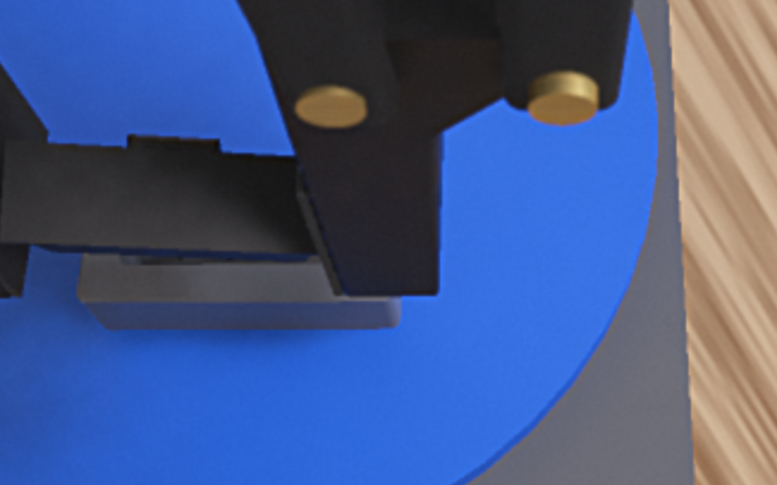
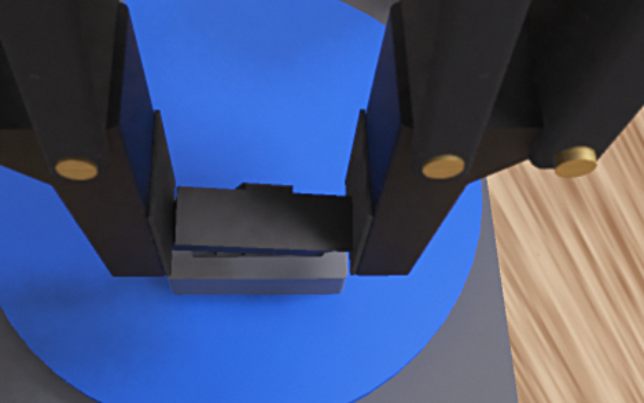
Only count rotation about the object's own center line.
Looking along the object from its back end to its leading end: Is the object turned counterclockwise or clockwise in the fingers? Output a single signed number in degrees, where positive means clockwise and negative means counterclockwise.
+2

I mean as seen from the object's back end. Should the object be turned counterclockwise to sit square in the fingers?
Yes

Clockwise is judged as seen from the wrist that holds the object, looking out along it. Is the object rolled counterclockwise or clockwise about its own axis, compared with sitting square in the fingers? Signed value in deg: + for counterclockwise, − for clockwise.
-2
